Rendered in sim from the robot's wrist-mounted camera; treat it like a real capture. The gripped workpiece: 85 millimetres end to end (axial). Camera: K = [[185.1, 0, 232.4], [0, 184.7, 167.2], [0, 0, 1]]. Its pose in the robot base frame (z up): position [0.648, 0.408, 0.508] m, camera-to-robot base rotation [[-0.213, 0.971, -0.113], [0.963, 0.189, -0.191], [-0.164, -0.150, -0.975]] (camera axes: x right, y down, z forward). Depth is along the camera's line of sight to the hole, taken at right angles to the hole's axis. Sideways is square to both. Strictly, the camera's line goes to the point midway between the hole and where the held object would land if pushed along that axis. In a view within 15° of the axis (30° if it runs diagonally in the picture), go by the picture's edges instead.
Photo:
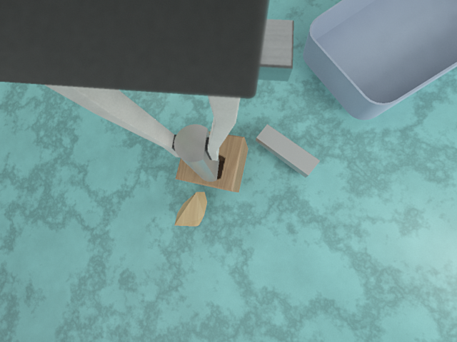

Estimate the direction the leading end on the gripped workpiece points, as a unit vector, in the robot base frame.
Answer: [0.12, -0.11, -0.99]
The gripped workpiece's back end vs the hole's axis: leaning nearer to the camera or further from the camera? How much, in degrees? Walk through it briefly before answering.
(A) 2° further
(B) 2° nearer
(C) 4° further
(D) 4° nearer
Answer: Leading end at [210, 169]
50 mm back along its center line: [202, 156]
If it were straight, that would be at [195, 161]
The difference has a component of 3.6 px nearer to the camera
At about 1.03 px/mm, that's 3.6 / 1.03 = 3.5 mm
Its back end leans asin(3.5 / 50) = 4° that way, so its leading end points further from the camera
=> D
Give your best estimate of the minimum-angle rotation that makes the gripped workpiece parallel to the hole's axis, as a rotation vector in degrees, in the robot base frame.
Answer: [6, 7, 0]
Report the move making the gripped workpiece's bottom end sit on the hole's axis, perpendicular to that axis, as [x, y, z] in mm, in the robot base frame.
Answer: [-5.0, 3.6, 0.0]
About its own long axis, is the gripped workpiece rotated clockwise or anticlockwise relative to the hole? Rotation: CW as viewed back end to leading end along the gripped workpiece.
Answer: Anticlockwise
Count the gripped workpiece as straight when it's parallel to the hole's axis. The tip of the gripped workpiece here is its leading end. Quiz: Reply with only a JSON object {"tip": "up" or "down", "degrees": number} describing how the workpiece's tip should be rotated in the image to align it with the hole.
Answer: {"tip": "up", "degrees": 8}
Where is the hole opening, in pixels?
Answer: [216, 166]
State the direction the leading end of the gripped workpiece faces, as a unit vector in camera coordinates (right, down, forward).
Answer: [0.03, 0.24, 0.97]
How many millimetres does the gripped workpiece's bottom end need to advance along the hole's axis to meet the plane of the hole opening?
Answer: Hard to tell at this size: roughly 0 to 18 mm. A closer look would settle it.
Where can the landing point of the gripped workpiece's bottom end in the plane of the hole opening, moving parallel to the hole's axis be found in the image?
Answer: [212, 170]
